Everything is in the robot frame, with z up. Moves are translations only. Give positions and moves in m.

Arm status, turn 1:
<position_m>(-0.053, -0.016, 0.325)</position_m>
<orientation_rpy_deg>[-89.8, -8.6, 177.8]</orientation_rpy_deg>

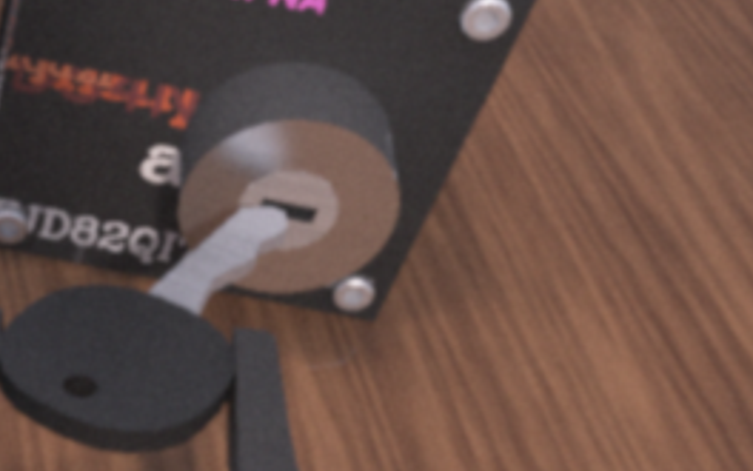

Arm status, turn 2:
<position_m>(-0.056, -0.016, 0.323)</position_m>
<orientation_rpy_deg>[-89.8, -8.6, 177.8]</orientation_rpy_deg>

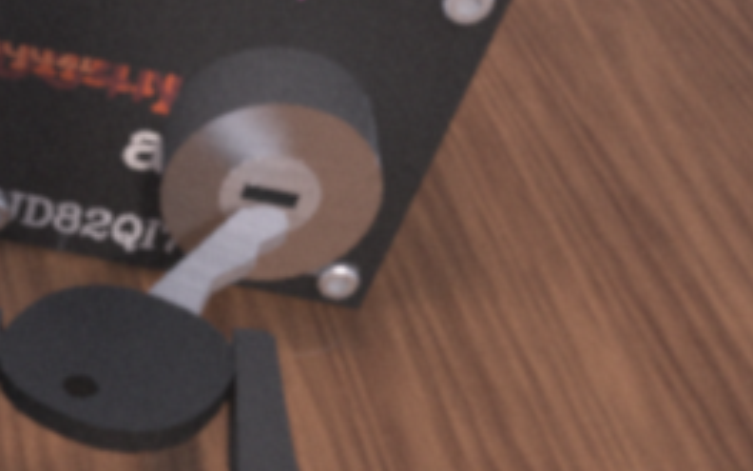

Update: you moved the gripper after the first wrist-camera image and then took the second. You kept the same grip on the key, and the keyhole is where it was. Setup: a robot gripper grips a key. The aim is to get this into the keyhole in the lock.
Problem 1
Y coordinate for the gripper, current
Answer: -0.016 m
